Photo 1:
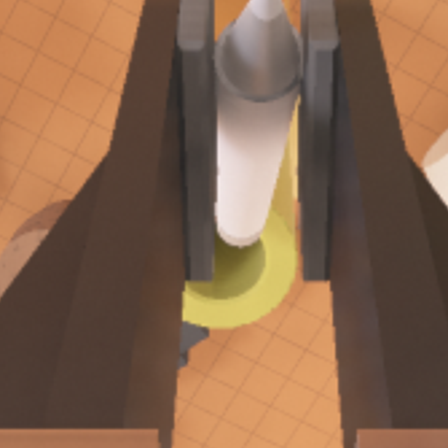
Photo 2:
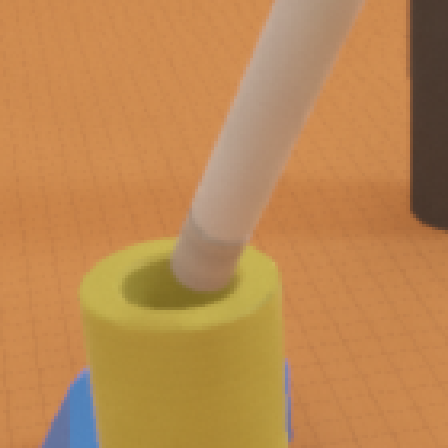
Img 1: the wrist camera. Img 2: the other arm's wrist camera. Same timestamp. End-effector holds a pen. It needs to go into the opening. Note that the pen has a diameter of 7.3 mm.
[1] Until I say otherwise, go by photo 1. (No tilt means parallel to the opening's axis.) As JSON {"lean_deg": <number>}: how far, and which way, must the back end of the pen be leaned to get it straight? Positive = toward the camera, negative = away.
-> {"lean_deg": -33}

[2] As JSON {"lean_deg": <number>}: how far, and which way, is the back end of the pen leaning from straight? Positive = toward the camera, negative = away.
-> {"lean_deg": 33}

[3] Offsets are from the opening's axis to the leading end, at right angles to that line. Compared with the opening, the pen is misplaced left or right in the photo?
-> Right

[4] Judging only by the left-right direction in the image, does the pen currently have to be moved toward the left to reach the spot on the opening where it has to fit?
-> Yes

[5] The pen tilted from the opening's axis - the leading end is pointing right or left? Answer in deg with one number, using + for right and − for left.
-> 0

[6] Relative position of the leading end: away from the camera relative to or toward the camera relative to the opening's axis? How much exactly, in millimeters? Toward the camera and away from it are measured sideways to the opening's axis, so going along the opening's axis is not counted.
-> toward, 9.1 mm

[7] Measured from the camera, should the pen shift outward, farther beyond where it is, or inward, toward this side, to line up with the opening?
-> Outward
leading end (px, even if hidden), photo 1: (240, 223)
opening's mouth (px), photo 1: (220, 260)
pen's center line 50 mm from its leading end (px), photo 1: (248, 157)
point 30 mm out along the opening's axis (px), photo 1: (213, 358)
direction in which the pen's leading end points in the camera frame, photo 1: [-0.03, 0.24, 0.97]
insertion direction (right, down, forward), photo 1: [0.00, -0.32, 0.95]
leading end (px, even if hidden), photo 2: (199, 270)
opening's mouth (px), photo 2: (178, 279)
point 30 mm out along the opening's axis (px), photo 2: (158, 44)
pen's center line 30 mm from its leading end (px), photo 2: (277, 94)
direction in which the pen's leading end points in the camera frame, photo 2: [-0.27, 0.46, 0.85]
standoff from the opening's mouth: 5.6 mm
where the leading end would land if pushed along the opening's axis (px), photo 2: (202, 313)
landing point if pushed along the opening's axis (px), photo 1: (241, 208)
